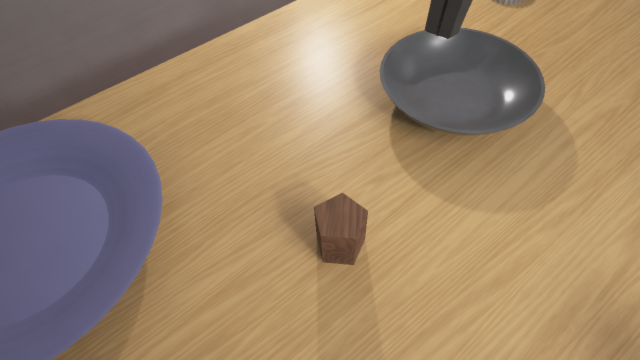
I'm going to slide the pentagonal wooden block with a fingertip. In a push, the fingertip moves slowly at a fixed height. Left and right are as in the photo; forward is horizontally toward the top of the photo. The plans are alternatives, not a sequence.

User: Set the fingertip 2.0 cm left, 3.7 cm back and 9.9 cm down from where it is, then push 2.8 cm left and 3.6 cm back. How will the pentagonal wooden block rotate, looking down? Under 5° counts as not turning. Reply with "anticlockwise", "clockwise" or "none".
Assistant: clockwise

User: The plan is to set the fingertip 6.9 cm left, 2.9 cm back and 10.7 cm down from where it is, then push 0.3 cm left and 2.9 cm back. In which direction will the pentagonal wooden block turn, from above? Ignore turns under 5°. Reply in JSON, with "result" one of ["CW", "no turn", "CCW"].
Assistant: {"result": "CCW"}

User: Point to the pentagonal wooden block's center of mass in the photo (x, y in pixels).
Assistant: (340, 231)
